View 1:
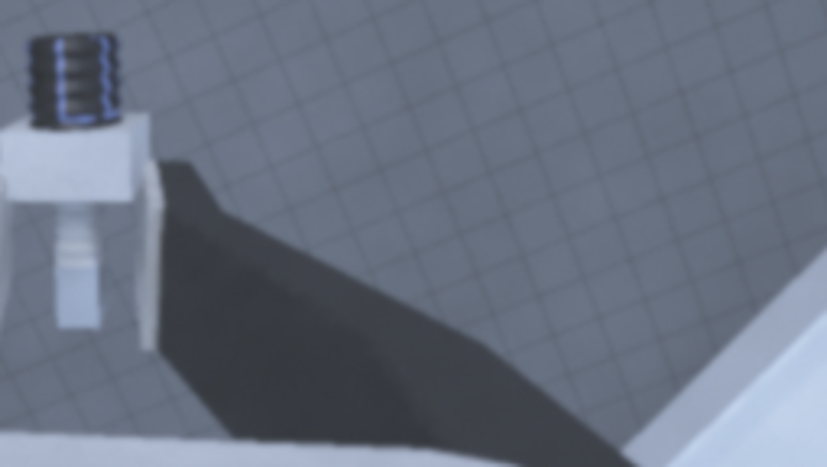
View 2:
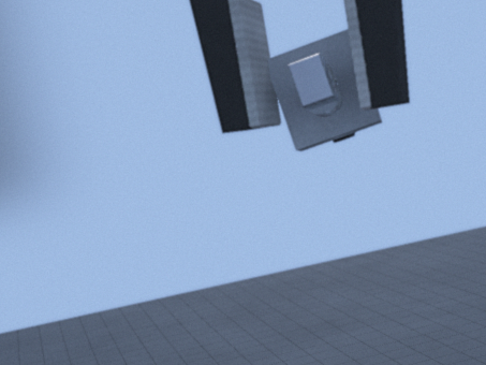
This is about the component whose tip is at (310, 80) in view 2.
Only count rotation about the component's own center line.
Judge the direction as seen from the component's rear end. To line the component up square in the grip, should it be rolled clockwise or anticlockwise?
Anticlockwise
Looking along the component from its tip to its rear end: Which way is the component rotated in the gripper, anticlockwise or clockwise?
Anticlockwise
